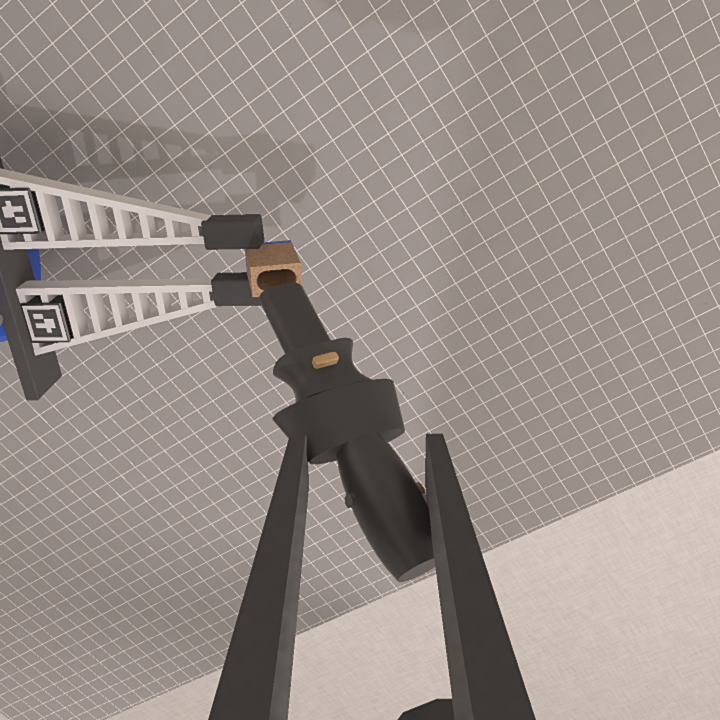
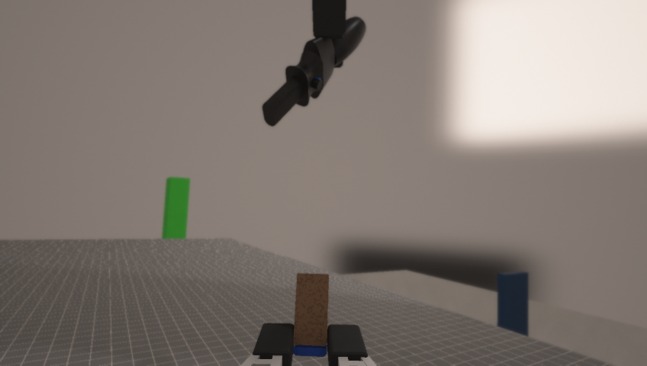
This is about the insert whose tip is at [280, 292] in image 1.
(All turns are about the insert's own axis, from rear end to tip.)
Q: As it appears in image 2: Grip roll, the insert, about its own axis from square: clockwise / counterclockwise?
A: Counterclockwise

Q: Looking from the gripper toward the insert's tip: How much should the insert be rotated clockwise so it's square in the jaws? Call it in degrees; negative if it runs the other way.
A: -15

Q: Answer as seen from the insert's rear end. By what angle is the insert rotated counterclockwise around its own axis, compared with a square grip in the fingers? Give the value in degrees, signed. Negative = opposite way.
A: -15

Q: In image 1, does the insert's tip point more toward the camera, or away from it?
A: Away

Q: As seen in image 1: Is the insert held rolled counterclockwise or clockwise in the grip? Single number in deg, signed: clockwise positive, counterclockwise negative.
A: +15
